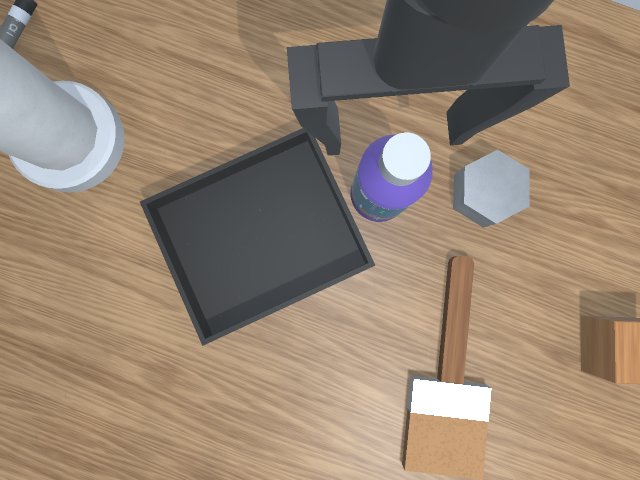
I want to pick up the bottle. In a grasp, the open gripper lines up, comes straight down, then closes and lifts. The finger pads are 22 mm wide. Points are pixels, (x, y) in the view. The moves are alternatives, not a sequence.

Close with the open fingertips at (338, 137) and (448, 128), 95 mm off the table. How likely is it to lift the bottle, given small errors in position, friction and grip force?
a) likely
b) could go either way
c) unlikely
c

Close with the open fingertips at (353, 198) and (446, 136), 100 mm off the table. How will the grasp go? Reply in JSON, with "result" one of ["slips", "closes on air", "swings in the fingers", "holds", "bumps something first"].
{"result": "holds"}

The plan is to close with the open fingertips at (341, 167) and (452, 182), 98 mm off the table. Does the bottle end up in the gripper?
Yes
